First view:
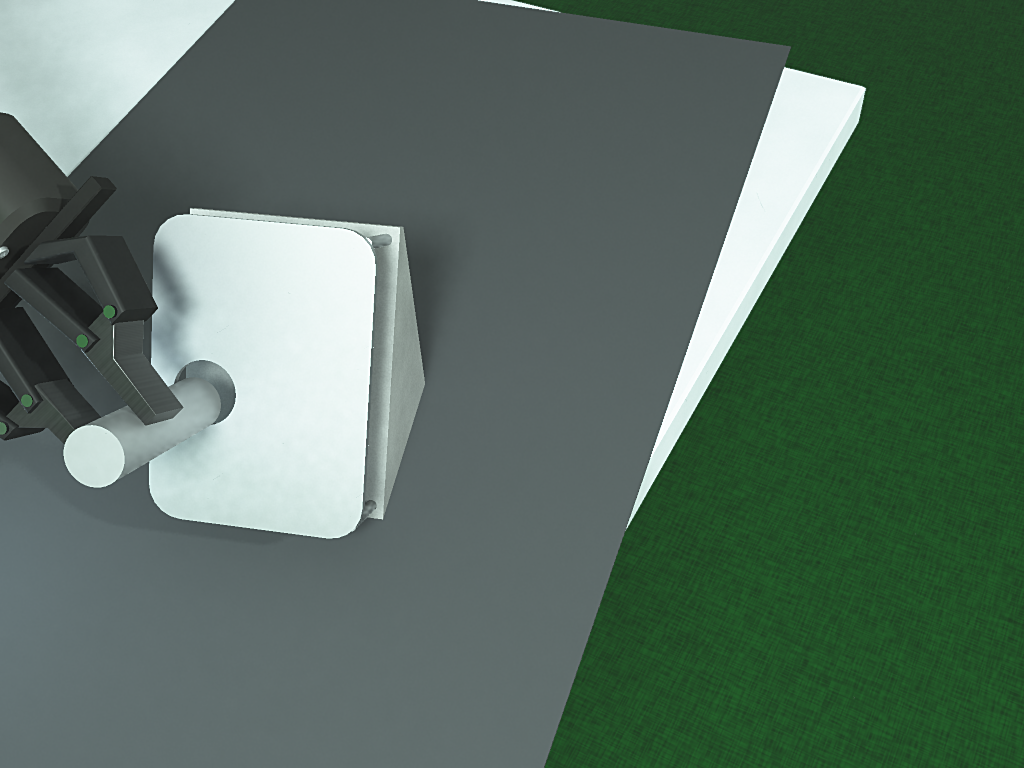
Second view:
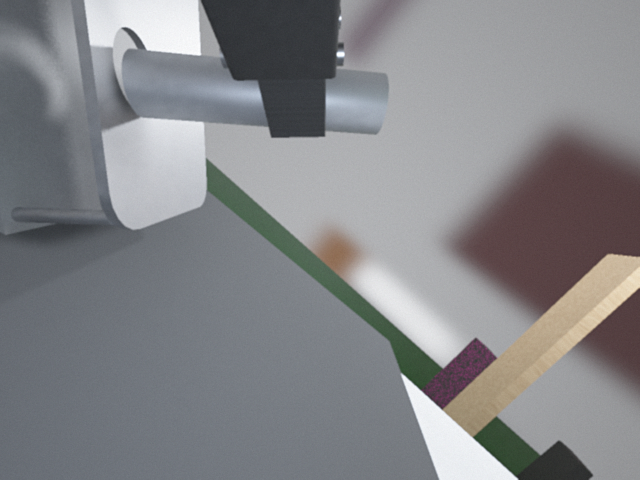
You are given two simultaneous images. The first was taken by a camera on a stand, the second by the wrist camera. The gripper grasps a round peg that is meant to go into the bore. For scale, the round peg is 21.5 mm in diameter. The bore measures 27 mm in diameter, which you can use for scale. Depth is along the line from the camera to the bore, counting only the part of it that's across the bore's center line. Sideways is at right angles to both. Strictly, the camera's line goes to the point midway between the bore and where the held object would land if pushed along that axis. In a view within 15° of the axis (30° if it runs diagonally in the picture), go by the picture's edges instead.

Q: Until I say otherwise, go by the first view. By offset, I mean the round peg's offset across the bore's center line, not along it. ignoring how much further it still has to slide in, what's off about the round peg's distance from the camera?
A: it's too far
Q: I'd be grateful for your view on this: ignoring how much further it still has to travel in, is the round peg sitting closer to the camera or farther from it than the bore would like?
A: farther
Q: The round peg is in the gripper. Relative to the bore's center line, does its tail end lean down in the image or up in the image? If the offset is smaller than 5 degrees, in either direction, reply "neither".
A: neither
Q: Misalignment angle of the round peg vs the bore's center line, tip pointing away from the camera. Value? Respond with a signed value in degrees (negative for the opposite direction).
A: 2
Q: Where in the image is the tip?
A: [195, 403]
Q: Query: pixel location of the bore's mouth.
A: [204, 392]
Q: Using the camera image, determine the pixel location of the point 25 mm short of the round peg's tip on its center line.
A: [170, 416]
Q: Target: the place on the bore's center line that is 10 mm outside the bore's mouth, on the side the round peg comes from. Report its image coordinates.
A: [193, 397]
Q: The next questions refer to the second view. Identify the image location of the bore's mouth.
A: [137, 73]
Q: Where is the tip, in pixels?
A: [139, 84]
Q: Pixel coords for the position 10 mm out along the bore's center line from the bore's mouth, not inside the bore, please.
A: [166, 75]
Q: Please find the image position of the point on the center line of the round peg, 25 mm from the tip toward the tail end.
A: [213, 91]
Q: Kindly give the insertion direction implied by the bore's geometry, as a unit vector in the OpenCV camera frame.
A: [-1.00, -0.03, -0.07]
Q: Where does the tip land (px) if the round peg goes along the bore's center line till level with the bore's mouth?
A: [134, 84]
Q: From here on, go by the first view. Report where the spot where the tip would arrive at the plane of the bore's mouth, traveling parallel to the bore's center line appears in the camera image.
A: [197, 402]
